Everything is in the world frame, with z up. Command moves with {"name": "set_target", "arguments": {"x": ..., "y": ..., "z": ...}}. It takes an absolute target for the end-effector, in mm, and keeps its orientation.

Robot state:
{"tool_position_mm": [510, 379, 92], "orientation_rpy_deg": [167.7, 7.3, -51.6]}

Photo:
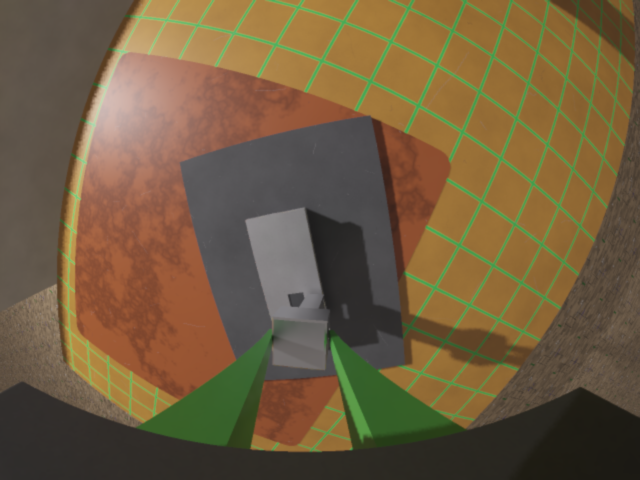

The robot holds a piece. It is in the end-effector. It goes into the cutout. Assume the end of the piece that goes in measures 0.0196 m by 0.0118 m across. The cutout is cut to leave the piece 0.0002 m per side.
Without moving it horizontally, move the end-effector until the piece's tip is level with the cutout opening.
{"name": "set_target", "arguments": {"x": 510, "y": 379, "z": 88}}
